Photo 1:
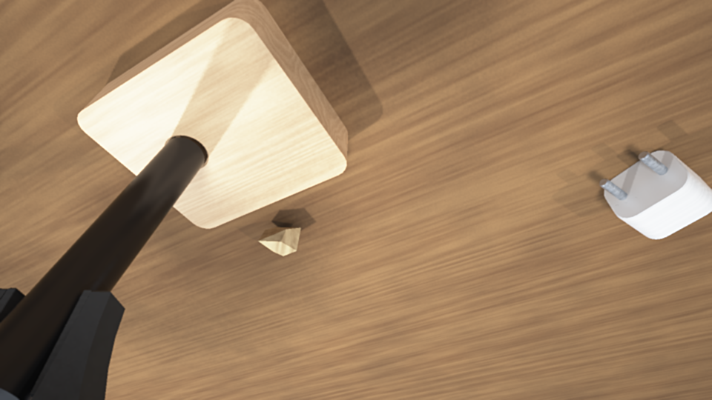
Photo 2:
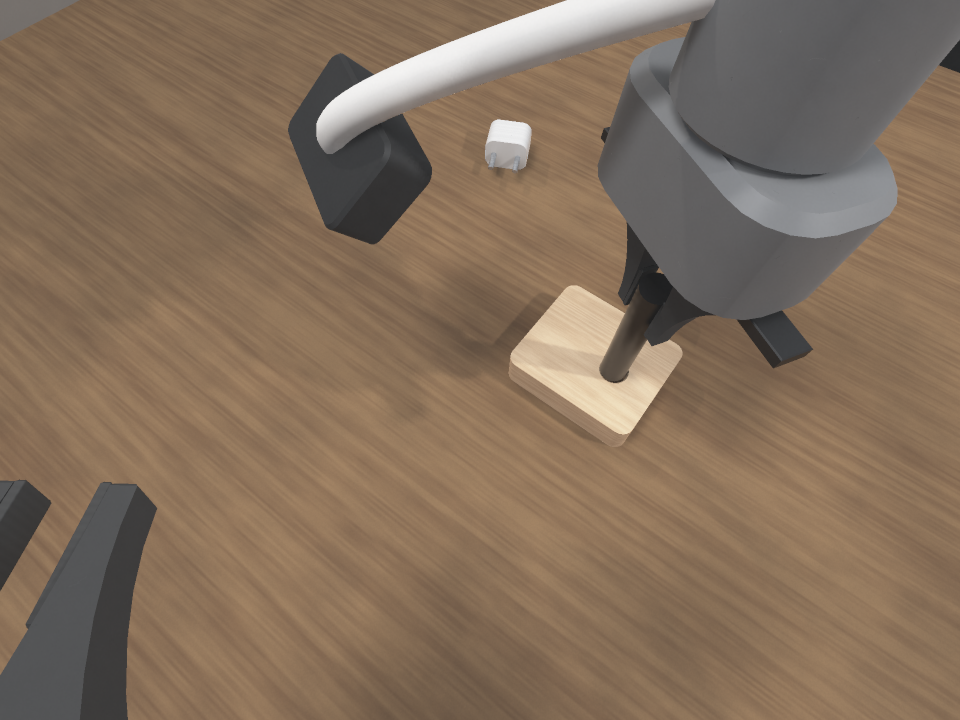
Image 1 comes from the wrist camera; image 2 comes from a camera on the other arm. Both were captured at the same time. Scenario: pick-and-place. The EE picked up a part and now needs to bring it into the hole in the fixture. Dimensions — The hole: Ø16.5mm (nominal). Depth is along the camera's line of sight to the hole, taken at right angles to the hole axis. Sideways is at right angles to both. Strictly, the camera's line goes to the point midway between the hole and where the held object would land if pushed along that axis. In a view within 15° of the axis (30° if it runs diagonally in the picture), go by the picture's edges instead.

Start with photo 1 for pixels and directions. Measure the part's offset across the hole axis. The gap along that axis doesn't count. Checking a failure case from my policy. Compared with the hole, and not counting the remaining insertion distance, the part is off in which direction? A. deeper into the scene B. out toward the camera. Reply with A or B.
B

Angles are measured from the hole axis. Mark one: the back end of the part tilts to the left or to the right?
left

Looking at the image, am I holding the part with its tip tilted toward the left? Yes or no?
No

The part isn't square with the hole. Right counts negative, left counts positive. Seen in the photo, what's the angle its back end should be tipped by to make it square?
-7°
